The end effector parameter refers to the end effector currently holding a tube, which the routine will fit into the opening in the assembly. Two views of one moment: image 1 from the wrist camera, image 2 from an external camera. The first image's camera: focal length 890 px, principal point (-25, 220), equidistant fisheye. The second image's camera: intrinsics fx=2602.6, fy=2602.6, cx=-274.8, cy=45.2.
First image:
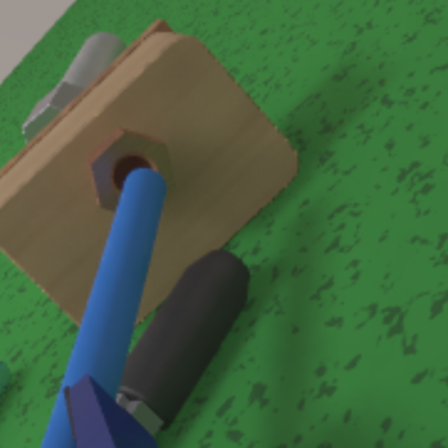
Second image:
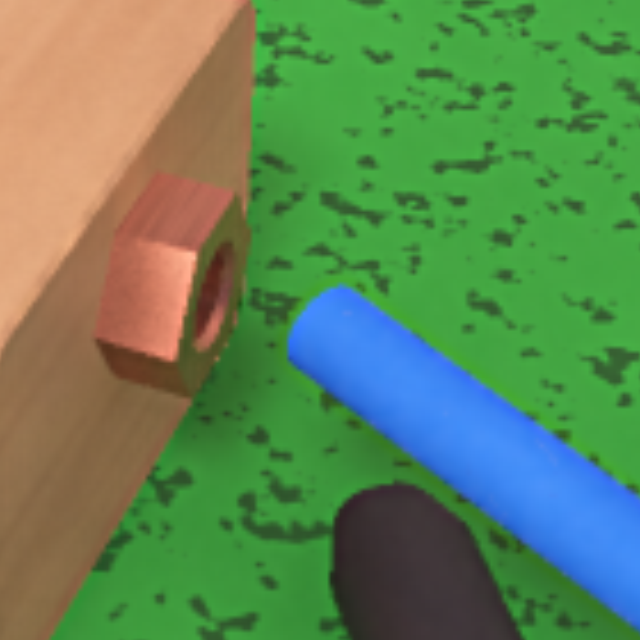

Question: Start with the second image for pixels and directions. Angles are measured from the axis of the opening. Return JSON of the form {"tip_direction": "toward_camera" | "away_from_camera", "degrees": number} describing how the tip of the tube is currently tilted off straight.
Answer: {"tip_direction": "away_from_camera", "degrees": 19}

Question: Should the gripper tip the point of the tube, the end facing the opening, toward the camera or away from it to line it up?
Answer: Toward the camera

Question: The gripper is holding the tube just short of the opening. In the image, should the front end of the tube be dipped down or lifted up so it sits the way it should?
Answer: down

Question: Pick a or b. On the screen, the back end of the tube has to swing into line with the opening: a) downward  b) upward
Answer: b
